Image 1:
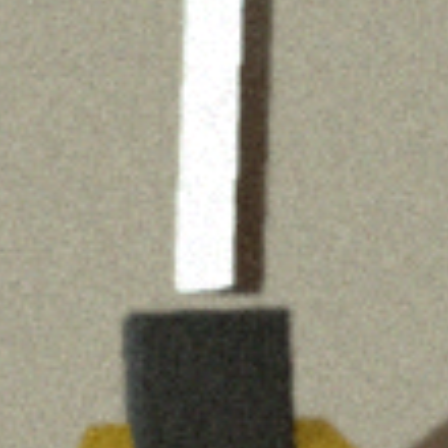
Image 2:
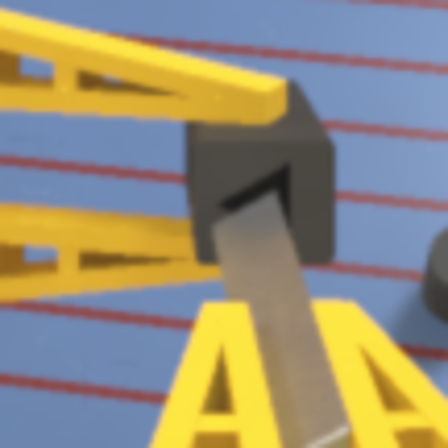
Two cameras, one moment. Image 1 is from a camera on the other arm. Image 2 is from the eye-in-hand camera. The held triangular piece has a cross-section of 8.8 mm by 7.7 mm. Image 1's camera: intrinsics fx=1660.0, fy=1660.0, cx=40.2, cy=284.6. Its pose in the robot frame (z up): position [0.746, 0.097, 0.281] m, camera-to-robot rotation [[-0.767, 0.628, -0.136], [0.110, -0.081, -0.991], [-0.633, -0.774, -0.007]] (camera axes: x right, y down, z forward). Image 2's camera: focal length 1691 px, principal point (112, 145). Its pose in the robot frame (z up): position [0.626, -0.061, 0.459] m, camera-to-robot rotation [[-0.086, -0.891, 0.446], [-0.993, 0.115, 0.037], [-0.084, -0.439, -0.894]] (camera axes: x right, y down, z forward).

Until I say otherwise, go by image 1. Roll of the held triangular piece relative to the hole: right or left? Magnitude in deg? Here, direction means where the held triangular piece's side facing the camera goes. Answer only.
0°

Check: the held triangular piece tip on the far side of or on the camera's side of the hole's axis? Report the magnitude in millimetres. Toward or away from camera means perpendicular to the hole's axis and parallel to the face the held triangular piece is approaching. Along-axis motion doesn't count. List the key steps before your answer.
Image 1: tip at (223, 292), hole at (202, 314)
Image 2: tip at (253, 224), hole at (265, 204)
Let g be the gap along the axis, d the offset away from image 1's camera, and s the offset to the right in image 1
s ≈ 2.3 mm
In image 1 it looks 2.2 mm out along the axis: 1.0 g - 0.06 d = 2.2
In image 2 it looks -2.2 mm across the axis (right is positive): 0.91 d - 0.41 s = -2.2
Solving: g = 2.1 mm, d = -1.4 mm
=> Camera's side, 1.4 mm

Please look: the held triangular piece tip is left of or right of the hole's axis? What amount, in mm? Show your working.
Tip at (223, 292), hole at (202, 314)
Gap along the axis ≈ 2.1 mm
Pushed straight in, it lands at (224, 313)
Its miss has a component of 22.1 px right
Scale that way ≈ 9.78 px/mm
Offset = 22.1 / 9.78 = 2.3 mm
=> Right, 2.3 mm

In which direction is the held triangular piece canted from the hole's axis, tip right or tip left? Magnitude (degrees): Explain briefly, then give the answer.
Tip at (223, 292)
30 mm back along its center line: (233, 5)
If it were straight, that would be at (211, 4)
The difference has a component of 22.4 px right
At about 9.69 px/mm, that's 22.4 / 9.69 = 2.3 mm
Its tail end leans asin(2.3 / 30) = 4° that way, so its tip points left
=> Left, 4°
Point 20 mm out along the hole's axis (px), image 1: (194, 123)
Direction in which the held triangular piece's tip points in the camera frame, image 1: [-0.05, 0.99, -0.10]
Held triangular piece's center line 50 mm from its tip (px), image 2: (299, 393)
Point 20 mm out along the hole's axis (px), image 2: (278, 245)
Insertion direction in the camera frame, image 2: [0.01, -0.20, 0.98]
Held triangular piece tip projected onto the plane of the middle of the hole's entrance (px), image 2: (252, 220)
